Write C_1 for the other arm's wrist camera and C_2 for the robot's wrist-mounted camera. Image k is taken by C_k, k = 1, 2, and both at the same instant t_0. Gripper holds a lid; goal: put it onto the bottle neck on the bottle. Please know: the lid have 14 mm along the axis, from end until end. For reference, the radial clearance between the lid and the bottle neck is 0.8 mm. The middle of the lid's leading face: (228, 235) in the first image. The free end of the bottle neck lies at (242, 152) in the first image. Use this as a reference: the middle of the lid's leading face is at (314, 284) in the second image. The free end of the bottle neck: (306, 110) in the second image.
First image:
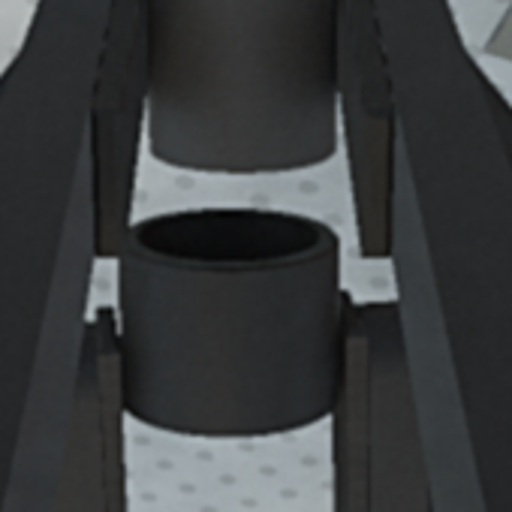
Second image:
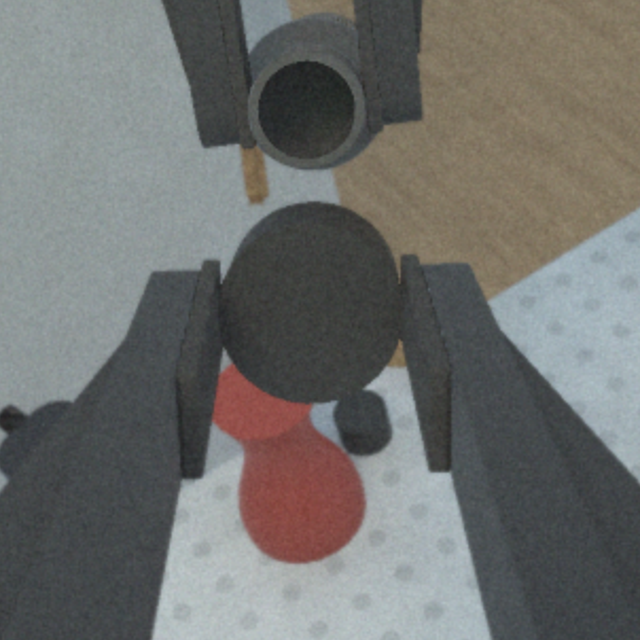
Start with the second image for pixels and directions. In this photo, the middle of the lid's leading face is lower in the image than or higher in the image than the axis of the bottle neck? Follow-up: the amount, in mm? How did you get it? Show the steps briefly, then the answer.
Leading end at (314, 284), bottle neck at (306, 110)
Gap along the axis ≈ 11.2 mm
Pushed straight on, it lands at (316, 264)
Its miss has a component of 154.0 px toward the bottom of the picture
Scale that way ≈ 8.74 px/mm
Offset = 154.0 / 8.74 = 17.6 mm
Answer: Lower, 17.6 mm
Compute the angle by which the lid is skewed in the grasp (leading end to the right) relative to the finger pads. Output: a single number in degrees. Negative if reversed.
2
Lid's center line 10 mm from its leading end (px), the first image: (229, 353)
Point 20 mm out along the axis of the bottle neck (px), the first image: (243, 419)
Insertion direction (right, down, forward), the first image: [0.00, -0.98, -0.18]
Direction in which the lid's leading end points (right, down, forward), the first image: [0.00, -0.98, -0.18]
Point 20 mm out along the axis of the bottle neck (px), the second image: (299, 127)
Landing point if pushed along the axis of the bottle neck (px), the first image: (228, 101)
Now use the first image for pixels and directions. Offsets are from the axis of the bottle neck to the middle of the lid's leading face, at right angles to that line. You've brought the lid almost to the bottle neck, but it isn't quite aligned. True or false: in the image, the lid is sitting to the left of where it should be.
True
